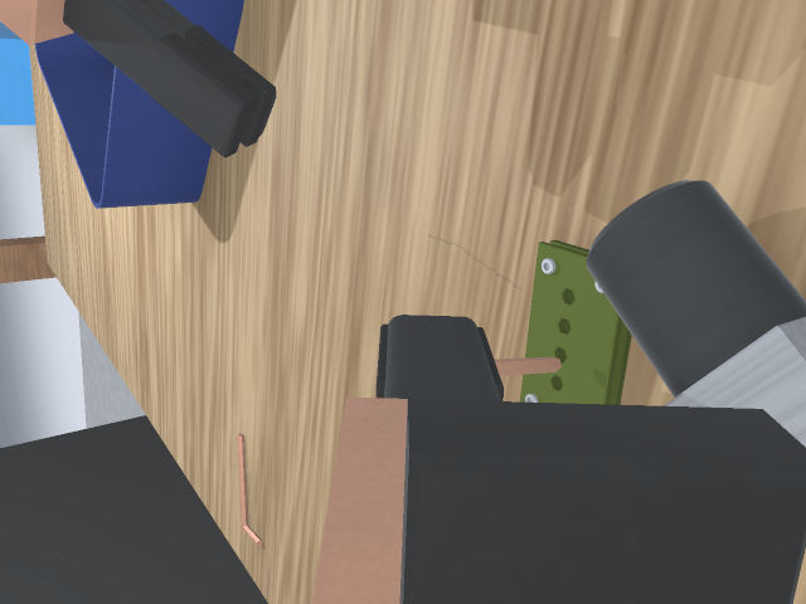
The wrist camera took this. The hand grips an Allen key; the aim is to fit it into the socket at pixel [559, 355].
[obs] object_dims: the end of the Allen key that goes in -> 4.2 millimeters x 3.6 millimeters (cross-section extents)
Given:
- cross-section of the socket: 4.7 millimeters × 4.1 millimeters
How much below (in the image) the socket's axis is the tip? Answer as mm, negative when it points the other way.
2.1
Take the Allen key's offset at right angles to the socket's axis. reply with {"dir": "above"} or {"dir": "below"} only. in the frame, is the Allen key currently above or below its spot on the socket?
{"dir": "below"}
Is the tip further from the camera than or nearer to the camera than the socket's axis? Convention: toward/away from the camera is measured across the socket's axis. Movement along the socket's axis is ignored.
nearer
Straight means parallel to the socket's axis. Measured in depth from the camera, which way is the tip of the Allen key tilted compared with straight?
Away from the camera
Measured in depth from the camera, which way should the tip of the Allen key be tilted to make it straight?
Toward the camera
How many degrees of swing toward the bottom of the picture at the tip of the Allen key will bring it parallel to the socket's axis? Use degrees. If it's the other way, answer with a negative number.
-7
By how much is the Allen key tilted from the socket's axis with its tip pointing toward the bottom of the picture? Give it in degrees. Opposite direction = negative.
7
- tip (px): [555, 364]
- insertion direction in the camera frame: [0.81, -0.14, 0.57]
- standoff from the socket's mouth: 6.2 mm
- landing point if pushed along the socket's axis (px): [570, 360]
